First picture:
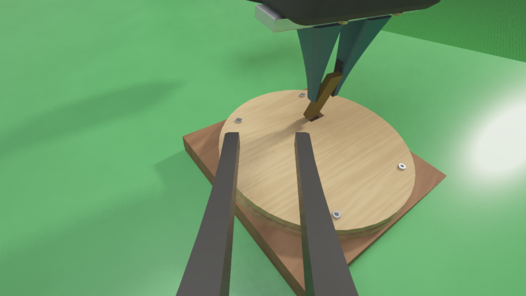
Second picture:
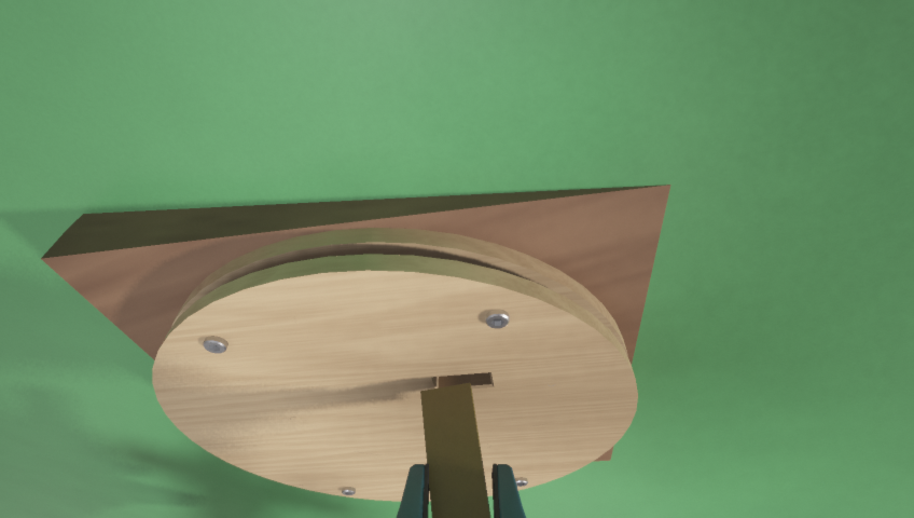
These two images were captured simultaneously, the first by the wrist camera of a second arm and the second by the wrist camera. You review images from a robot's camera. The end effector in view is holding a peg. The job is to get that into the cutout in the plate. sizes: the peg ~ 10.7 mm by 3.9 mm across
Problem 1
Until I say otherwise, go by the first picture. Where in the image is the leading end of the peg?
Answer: x=310, y=114

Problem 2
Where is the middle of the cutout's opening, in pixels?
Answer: x=314, y=116

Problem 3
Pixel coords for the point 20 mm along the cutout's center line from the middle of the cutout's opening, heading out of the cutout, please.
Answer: x=321, y=90

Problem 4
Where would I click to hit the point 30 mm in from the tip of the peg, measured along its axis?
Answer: x=331, y=80

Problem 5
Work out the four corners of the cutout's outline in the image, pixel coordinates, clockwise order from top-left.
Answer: x=305, y=117, x=318, y=111, x=324, y=115, x=311, y=121

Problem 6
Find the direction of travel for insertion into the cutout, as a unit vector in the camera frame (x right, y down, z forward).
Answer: [-0.08, 0.73, 0.68]

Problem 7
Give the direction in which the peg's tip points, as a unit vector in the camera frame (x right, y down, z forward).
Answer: [-0.30, 0.60, 0.74]

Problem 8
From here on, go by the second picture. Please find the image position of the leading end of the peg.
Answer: x=446, y=389

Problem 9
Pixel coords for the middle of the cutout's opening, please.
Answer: x=463, y=382

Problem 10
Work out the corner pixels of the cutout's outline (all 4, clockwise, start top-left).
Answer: x=433, y=378, x=489, y=373, x=491, y=386, x=438, y=390

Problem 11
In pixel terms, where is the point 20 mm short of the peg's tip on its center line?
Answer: x=458, y=491

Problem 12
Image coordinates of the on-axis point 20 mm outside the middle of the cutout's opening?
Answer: x=464, y=476

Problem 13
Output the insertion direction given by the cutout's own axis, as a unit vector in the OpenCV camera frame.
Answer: [0.00, -0.71, 0.70]

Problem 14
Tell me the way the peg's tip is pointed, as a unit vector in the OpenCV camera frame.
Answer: [-0.13, -0.84, 0.52]

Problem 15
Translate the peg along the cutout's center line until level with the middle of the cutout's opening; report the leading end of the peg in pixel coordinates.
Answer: x=446, y=380

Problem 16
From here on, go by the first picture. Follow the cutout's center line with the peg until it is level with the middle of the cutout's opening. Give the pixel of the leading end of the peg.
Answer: x=309, y=117

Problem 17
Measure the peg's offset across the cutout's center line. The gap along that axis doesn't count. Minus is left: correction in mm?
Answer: 3.1 mm

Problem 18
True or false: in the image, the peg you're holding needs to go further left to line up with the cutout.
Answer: False

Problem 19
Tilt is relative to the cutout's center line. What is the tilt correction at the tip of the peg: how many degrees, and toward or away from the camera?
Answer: 4° toward the camera

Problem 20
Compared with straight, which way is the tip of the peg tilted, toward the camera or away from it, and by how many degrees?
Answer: Away from the camera, 4°

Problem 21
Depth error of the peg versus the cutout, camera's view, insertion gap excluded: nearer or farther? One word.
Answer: nearer

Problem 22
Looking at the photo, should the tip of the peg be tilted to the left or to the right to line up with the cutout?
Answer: To the right.

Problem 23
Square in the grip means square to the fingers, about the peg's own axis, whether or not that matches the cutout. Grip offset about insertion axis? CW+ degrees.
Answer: -7°

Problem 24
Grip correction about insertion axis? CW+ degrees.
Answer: +7°

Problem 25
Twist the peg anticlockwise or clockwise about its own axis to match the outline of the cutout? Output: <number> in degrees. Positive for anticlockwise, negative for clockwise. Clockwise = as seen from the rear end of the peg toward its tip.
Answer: +1
